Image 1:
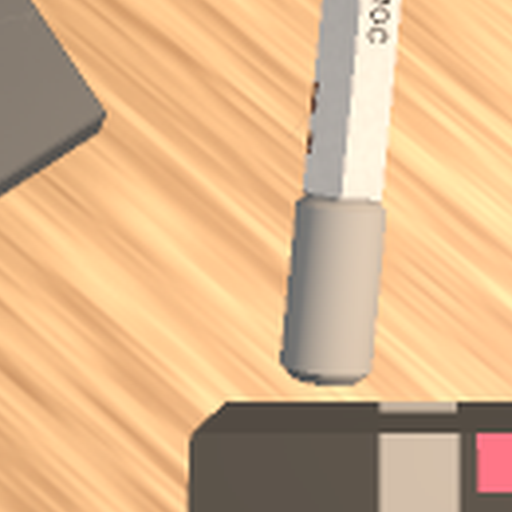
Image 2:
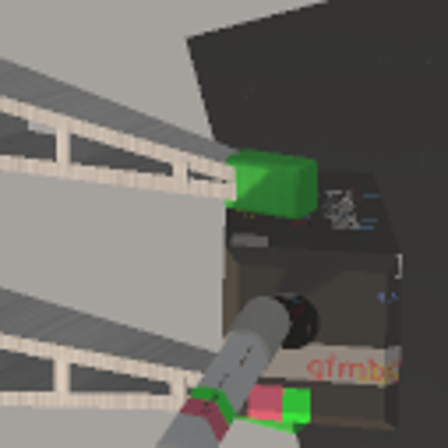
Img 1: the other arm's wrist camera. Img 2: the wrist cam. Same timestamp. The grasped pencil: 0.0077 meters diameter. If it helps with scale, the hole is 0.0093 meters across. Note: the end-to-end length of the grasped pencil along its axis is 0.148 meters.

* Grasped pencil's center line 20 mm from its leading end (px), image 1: (349, 130)
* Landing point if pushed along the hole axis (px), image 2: (267, 312)
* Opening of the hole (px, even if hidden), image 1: (339, 405)
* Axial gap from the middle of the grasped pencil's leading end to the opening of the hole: 0.002 m
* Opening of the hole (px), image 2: (290, 321)
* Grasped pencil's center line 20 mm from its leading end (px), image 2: (234, 370)
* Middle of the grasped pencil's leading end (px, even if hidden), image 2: (267, 316)
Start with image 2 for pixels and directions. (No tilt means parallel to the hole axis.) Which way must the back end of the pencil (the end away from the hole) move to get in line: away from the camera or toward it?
Toward it
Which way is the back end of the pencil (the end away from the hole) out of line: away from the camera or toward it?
Away from the camera
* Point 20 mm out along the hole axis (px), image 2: (293, 367)
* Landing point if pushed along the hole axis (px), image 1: (324, 403)
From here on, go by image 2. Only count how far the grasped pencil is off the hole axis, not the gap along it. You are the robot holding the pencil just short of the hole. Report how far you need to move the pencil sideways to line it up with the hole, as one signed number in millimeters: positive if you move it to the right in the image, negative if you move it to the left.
+3 mm
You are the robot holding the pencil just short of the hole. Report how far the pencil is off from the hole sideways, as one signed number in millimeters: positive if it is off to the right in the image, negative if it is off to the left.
-3 mm
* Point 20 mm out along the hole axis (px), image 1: (341, 163)
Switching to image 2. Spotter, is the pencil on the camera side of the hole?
Yes
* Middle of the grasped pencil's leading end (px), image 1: (324, 378)
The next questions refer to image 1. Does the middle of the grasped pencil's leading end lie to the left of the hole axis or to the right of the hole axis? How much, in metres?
0.001 m left
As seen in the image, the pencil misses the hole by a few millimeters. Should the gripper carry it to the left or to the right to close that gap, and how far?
To the right, 1 mm
